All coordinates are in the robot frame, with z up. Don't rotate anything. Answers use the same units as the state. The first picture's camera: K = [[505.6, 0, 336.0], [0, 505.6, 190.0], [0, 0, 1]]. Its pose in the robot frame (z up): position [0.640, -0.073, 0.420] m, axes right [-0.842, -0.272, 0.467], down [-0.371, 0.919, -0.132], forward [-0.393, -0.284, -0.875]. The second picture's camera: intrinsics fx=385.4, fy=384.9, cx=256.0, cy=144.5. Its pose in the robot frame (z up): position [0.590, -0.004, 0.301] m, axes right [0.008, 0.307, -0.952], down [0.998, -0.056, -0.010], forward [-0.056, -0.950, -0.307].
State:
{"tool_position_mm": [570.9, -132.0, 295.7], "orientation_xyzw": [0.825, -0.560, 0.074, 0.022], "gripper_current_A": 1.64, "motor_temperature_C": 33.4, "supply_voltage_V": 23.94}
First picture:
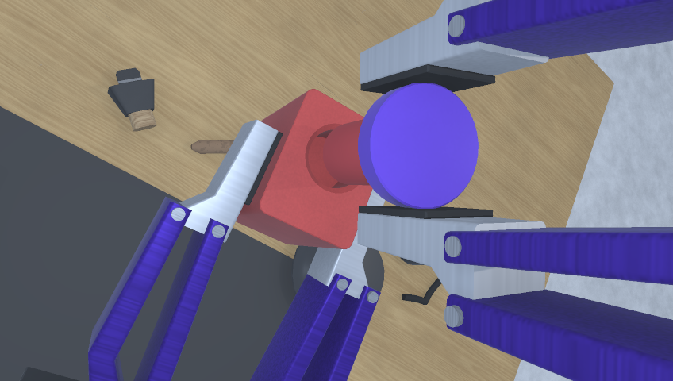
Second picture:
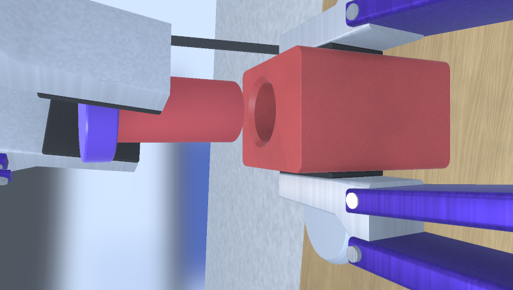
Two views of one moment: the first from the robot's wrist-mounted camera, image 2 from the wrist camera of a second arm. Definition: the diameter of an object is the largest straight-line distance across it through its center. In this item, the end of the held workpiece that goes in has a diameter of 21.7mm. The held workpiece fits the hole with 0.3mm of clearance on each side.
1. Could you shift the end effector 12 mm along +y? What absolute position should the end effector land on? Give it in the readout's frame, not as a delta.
[570.9, -120.0, 295.7]
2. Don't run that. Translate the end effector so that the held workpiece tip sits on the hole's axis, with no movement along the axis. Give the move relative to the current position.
[-0.3, -0.1, 0.0]
